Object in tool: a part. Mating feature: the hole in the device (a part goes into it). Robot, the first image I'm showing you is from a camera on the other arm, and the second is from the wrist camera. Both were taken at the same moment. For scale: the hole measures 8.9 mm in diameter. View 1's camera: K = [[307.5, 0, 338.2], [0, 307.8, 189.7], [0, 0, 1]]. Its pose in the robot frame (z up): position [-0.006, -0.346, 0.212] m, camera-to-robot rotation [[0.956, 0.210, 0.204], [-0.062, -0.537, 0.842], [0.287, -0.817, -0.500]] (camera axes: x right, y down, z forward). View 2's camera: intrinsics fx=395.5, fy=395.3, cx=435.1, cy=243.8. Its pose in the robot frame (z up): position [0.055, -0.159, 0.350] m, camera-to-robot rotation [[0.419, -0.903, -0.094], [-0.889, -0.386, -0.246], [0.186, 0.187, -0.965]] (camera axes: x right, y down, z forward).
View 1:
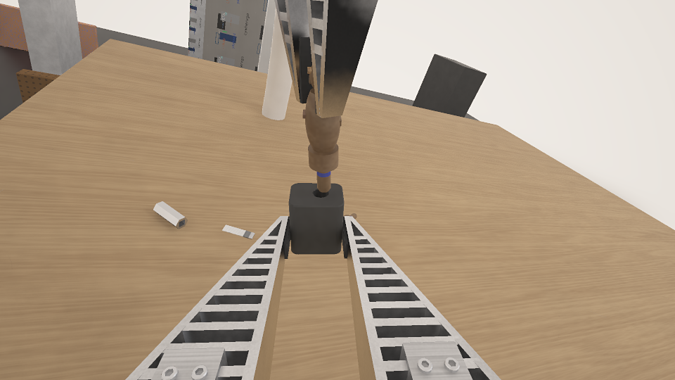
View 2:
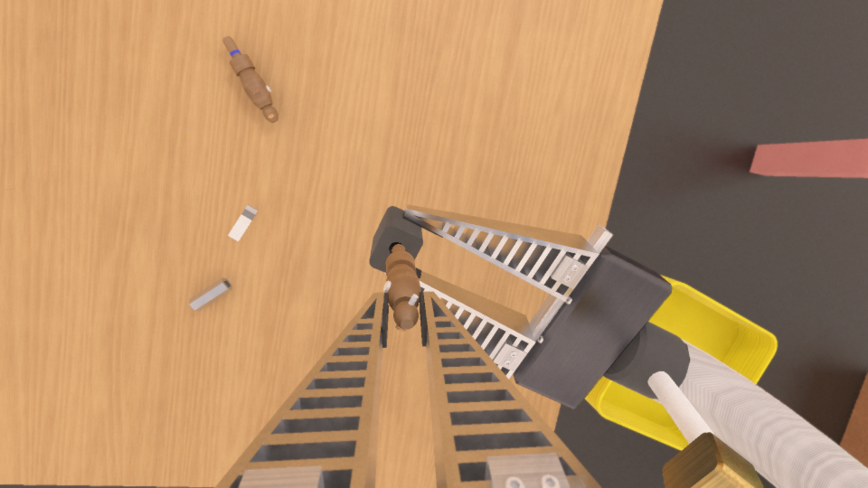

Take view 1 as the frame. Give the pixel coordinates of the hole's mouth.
(320, 193)
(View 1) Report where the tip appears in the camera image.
(324, 189)
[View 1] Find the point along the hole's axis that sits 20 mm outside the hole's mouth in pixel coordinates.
(321, 161)
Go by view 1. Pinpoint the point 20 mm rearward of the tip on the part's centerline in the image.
(323, 159)
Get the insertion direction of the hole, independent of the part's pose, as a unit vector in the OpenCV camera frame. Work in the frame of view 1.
[-0.05, 0.84, 0.53]
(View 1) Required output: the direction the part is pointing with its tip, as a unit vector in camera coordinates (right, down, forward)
[-0.01, 0.80, 0.60]
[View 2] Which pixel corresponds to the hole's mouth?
(396, 249)
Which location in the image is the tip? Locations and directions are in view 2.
(398, 248)
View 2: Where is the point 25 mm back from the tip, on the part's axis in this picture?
(401, 270)
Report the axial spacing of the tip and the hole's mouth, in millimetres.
2.8
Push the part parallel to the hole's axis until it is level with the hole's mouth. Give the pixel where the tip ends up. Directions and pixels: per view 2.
(398, 246)
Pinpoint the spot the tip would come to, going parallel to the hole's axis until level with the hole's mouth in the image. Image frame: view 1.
(324, 193)
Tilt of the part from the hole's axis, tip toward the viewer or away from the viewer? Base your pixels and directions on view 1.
away
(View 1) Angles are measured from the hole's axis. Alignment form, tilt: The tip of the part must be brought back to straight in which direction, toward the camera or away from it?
The tip must be brought back 5° toward the camera.
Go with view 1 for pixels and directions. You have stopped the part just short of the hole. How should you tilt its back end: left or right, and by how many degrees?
Right, 2°
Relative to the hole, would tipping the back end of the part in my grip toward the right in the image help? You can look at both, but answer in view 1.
Yes
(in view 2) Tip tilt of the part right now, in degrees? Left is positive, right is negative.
+3°
